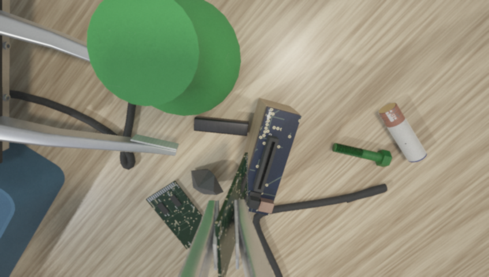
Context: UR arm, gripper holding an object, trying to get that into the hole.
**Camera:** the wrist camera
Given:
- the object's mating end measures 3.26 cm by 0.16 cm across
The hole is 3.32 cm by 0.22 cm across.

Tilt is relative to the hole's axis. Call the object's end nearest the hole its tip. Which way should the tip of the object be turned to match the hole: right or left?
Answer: Left

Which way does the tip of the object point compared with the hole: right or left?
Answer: Right

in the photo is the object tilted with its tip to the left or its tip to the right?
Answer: right

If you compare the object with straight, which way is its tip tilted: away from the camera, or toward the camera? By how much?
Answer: Toward the camera, 3 degrees

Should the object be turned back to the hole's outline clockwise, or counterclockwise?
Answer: clockwise

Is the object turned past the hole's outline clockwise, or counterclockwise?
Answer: counterclockwise

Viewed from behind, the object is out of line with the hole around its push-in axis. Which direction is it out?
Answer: Counterclockwise

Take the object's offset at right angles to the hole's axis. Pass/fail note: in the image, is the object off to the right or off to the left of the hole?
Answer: Off to the left

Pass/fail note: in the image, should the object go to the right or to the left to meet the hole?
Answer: To the right
